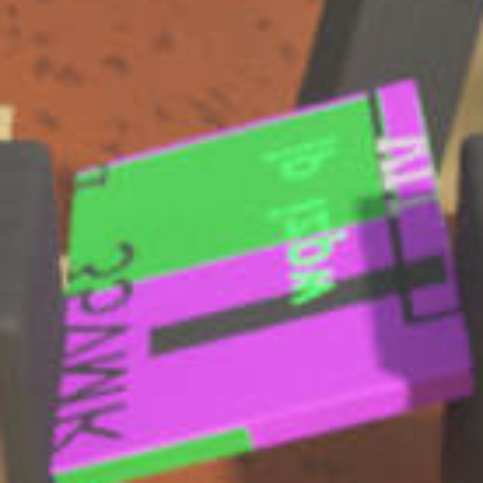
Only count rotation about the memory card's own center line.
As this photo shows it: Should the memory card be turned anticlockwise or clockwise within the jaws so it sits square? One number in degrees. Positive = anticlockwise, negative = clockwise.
-16
